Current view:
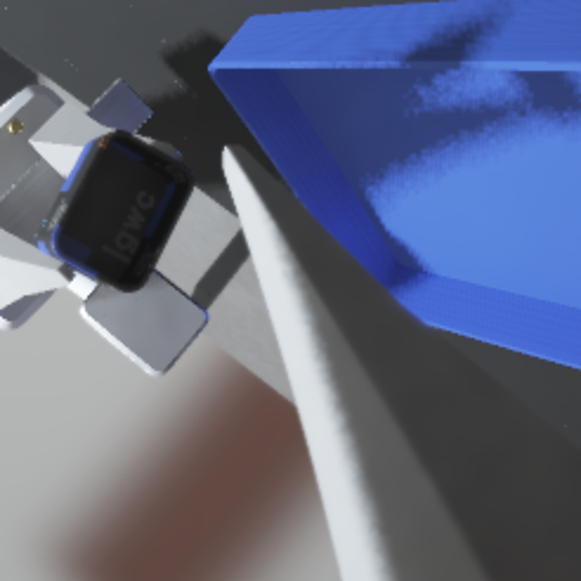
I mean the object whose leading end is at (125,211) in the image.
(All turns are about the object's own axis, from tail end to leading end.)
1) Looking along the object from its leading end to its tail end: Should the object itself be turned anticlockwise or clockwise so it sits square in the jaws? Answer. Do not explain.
clockwise

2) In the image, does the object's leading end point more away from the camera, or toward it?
toward

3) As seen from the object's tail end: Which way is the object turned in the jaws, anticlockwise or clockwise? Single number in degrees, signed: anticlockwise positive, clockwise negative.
-16

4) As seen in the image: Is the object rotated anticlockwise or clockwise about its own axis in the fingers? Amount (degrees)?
anticlockwise, 16°

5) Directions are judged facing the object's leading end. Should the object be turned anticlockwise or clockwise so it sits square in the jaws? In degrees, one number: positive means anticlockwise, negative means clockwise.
-16
